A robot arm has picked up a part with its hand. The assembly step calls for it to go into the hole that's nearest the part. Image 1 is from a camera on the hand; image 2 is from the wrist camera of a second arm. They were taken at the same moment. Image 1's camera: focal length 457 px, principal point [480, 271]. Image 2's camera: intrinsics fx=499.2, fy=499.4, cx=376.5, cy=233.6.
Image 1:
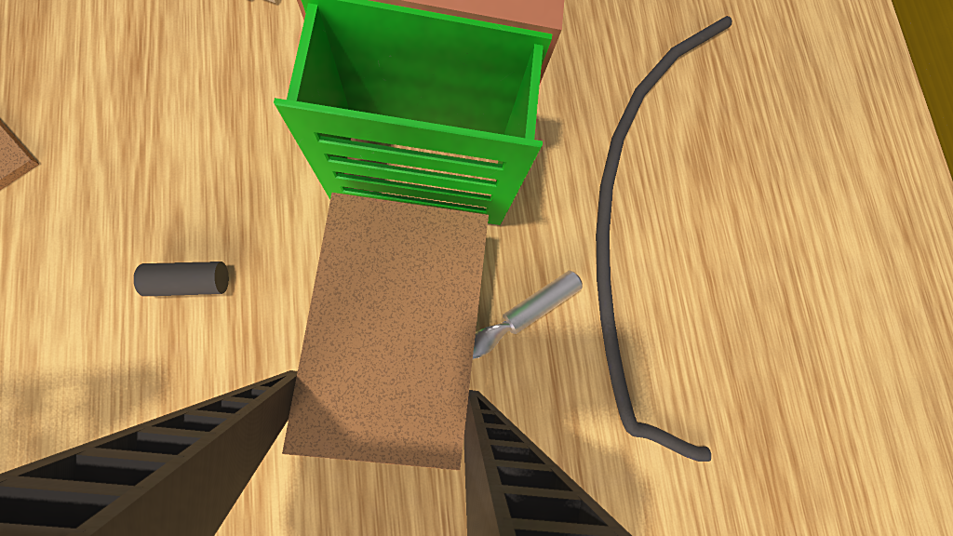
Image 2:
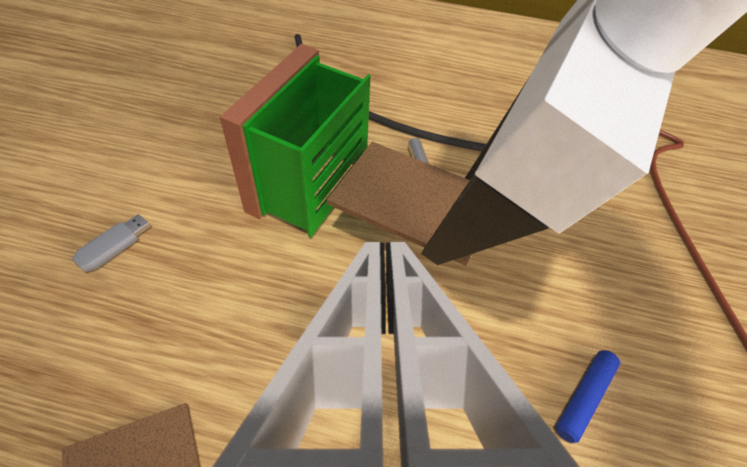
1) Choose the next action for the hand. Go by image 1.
It's lined up and straight, so push it straight in.
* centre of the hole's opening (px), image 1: [414, 186]
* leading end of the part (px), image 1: [411, 205]
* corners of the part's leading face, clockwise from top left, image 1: [331, 192], [488, 214], [487, 218], [334, 196]
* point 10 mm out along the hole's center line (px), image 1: [410, 209]
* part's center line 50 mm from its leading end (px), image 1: [392, 330]
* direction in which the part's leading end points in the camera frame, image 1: [0.11, -0.97, 0.21]
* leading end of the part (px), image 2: [350, 171]
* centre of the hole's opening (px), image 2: [339, 166]
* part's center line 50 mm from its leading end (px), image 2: [417, 199]
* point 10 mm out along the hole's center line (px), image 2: [352, 172]
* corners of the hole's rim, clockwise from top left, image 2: [362, 136], [362, 142], [315, 200], [314, 194]
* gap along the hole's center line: 8.2 mm
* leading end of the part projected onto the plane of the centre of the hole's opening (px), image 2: [339, 166]
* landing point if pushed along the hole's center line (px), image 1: [414, 186]
